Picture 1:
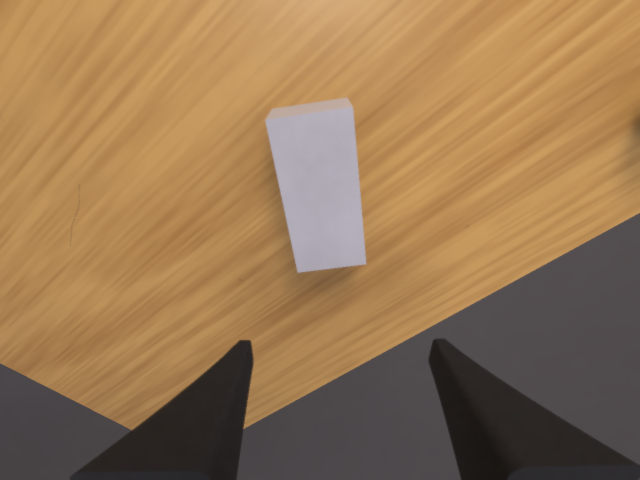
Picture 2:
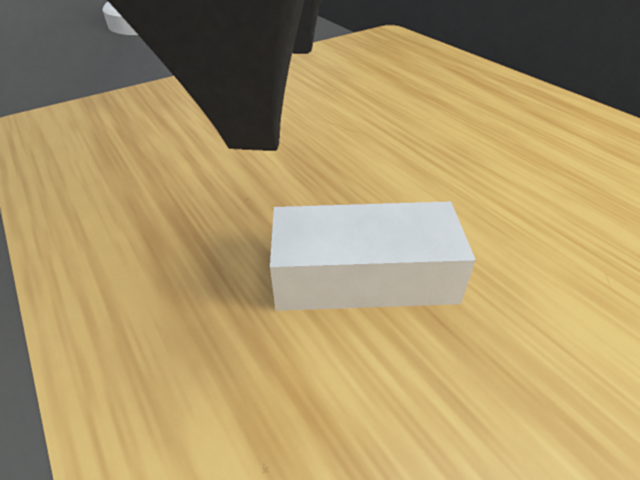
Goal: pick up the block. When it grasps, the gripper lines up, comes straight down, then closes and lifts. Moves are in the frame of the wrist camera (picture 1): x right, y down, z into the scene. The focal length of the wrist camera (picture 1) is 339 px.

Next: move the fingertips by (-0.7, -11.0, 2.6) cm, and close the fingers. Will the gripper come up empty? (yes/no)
yes
